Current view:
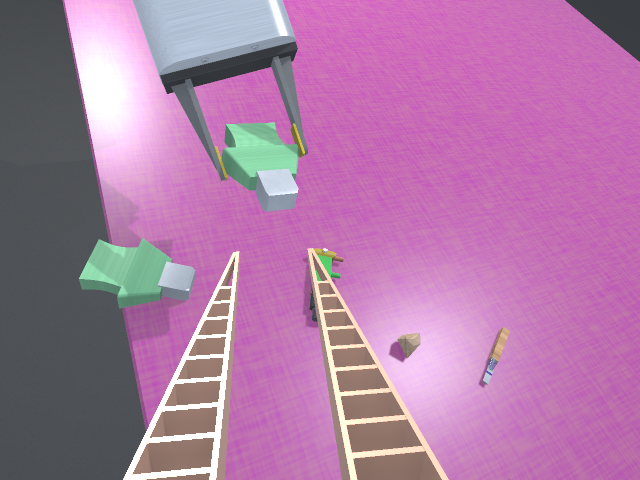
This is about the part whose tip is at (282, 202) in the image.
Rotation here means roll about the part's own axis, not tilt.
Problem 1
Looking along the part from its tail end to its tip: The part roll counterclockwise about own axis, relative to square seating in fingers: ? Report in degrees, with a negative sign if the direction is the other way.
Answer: 16

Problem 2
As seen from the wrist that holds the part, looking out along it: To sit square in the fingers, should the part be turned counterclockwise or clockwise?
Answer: Clockwise

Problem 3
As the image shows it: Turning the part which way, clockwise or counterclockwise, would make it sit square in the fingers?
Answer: Counterclockwise
